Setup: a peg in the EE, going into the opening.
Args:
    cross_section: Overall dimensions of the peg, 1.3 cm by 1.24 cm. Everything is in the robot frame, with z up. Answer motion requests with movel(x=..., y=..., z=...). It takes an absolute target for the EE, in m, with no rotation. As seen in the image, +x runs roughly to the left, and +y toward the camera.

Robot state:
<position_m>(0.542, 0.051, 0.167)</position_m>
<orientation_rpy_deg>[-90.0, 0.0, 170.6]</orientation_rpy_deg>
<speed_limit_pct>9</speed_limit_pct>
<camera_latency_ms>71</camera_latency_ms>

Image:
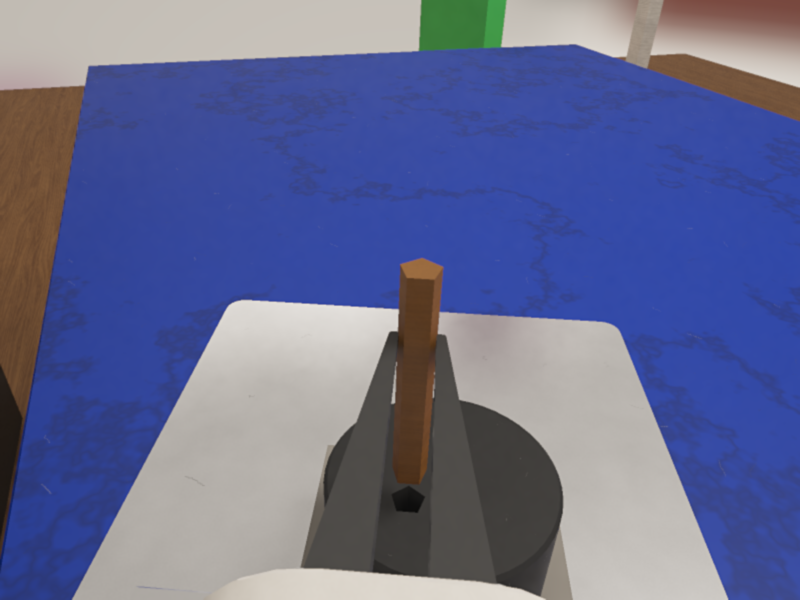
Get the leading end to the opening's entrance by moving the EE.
movel(x=0.542, y=0.051, z=0.151)
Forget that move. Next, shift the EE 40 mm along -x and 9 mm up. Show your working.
Now at (0.542, 0.051, 0.167)
Move by (-0.040, 0.000, 0.009)
x: 0.542 - 0.040 = 0.502
y: 0.051 + 0.000 = 0.051
z: 0.167 + 0.009 = 0.176
=> movel(x=0.502, y=0.051, z=0.176)
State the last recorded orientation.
[-90.0, 0.0, 170.6]
